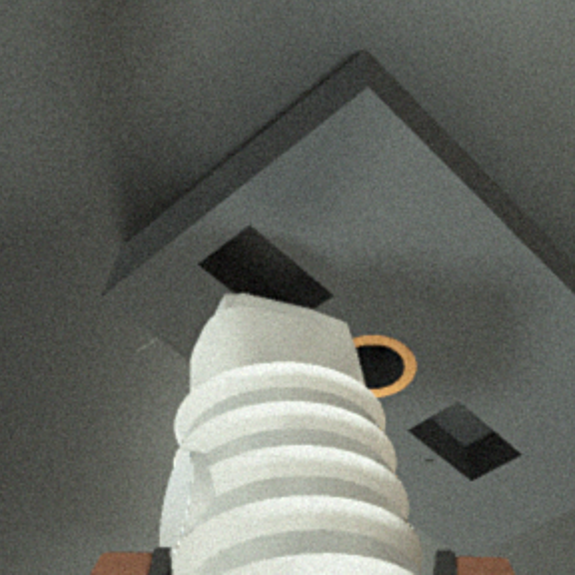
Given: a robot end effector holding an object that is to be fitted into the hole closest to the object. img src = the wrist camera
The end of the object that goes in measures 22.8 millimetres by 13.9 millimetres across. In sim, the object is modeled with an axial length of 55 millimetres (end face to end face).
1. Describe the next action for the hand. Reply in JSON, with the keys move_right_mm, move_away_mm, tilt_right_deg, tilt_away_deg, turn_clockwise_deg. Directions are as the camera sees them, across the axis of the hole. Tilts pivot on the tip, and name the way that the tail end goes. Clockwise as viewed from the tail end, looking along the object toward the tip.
{"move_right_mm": -1.4, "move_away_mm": 1.3, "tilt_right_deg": -10, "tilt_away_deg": 3, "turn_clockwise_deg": 23}
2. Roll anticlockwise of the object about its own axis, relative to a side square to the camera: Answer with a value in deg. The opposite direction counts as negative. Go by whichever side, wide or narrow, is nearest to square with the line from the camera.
-28
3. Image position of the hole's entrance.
(266, 280)
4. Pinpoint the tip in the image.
(269, 317)
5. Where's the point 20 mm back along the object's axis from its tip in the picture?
(280, 407)
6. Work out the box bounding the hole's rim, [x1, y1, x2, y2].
[197, 224, 334, 331]
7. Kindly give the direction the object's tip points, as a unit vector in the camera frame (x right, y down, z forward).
[-0.16, -0.44, 0.89]
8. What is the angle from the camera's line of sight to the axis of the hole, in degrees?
42
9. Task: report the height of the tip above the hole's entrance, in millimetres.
10.8
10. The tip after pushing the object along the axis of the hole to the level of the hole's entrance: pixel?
(274, 275)
